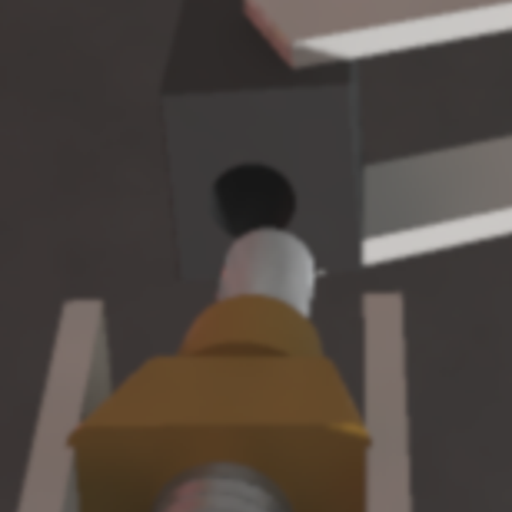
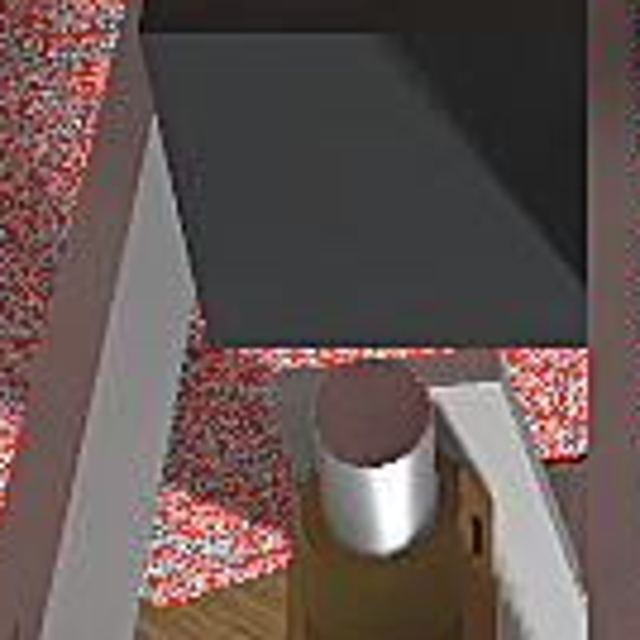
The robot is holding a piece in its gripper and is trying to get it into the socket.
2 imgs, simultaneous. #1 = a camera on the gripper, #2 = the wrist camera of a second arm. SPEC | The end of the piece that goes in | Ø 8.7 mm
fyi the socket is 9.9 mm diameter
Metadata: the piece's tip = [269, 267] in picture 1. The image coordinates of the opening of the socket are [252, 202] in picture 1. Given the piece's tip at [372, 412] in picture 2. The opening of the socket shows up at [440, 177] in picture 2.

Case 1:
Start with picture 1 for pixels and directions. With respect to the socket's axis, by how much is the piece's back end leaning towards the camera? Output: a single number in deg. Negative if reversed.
1.0
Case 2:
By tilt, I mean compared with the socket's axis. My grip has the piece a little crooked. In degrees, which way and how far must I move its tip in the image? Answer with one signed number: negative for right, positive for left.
2.3°
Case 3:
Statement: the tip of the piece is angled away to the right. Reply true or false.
true
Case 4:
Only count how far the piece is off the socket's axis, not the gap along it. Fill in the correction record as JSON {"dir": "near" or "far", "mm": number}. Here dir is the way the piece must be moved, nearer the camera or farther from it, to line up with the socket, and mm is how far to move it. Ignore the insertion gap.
{"dir": "far", "mm": 6.4}
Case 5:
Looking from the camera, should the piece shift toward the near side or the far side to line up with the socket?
Far side
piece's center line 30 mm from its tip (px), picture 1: [239, 433]
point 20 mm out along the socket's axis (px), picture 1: [241, 289]
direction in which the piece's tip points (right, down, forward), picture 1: [0.01, -0.29, 0.96]
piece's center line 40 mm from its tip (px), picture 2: [390, 610]
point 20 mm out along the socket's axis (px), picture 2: [451, 321]
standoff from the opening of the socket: 26.7 mm
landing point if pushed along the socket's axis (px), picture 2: [347, 227]
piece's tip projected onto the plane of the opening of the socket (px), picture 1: [280, 153]
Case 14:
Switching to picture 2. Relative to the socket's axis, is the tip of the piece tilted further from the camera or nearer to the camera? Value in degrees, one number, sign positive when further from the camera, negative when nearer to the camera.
-2.2
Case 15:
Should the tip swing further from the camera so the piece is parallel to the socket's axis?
yes
